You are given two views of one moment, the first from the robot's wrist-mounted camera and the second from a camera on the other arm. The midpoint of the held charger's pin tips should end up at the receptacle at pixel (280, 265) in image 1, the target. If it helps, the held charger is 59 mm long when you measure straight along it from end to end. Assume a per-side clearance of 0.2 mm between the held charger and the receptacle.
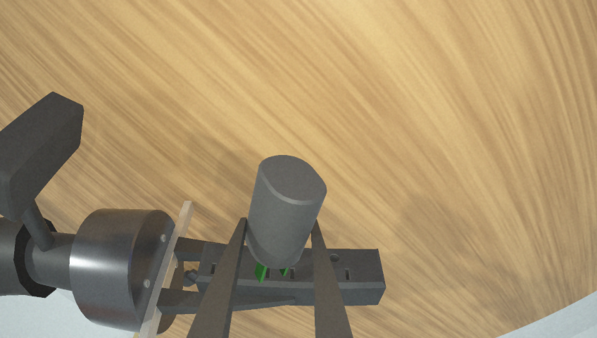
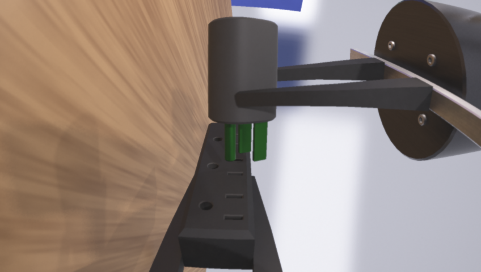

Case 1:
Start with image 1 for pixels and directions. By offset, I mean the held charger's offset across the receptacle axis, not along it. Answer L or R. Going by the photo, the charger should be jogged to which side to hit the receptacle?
R
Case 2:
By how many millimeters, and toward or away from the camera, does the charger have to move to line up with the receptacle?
7 mm away from the camera.
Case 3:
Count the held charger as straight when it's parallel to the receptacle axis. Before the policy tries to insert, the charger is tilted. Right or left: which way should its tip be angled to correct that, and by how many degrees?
Right, 11 degrees
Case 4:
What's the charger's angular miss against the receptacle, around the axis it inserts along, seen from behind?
29 degrees counterclockwise
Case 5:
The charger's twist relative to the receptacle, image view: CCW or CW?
CCW
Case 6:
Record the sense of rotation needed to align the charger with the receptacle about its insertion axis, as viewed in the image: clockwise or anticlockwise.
clockwise
